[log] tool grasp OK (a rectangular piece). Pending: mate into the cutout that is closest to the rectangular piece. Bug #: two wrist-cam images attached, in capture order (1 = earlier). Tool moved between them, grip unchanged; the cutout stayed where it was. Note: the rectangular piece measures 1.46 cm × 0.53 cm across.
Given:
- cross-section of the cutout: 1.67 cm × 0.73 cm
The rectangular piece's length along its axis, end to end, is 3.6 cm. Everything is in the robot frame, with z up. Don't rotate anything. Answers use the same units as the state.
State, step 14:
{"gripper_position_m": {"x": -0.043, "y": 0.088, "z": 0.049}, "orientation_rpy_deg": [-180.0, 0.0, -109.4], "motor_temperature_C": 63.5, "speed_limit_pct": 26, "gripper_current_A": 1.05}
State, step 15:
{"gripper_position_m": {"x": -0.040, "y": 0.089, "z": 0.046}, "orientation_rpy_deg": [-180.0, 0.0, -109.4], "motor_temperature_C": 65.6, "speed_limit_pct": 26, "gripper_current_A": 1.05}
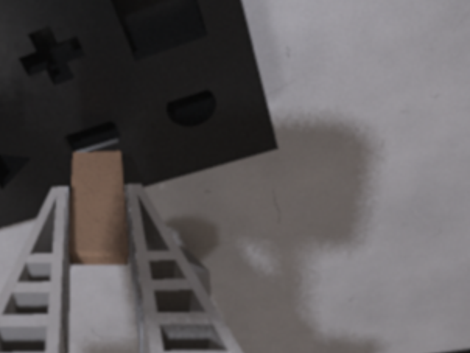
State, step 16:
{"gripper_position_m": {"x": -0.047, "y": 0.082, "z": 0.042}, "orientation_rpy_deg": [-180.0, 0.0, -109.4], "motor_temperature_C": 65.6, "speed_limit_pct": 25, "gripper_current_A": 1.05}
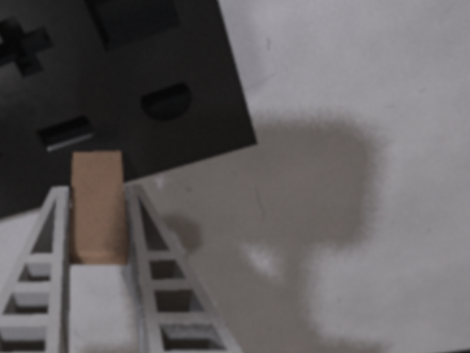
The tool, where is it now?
{"x": -0.047, "y": 0.082, "z": 0.042}
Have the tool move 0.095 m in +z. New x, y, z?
{"x": -0.047, "y": 0.082, "z": 0.137}
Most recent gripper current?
1.05 A
